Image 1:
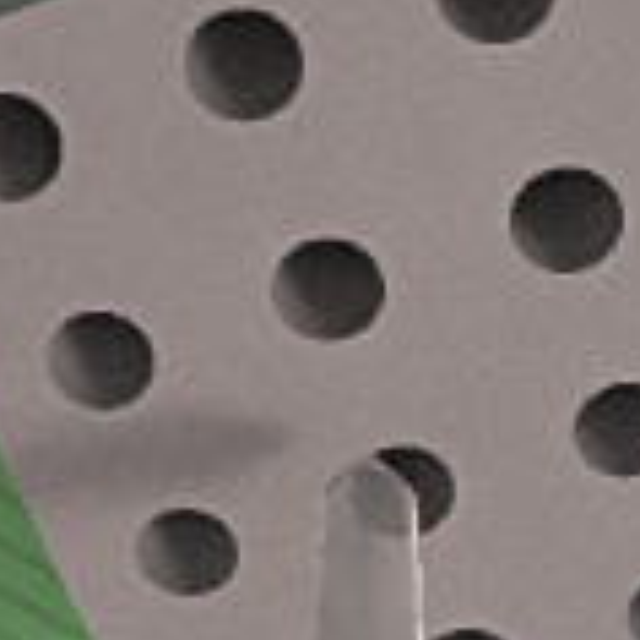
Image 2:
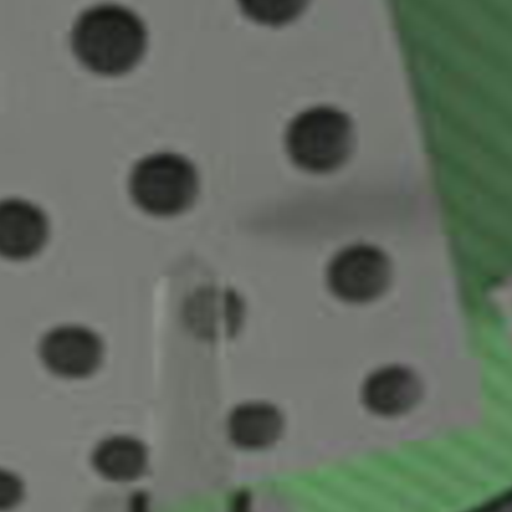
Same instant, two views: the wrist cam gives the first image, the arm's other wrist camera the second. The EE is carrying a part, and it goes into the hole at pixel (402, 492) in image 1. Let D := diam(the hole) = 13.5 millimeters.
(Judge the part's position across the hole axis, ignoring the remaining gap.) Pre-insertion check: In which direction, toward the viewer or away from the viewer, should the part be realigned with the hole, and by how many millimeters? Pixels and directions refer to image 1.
Away from the viewer, 9.8 mm
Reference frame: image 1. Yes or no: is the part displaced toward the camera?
Yes
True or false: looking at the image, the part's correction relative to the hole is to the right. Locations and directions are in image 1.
True
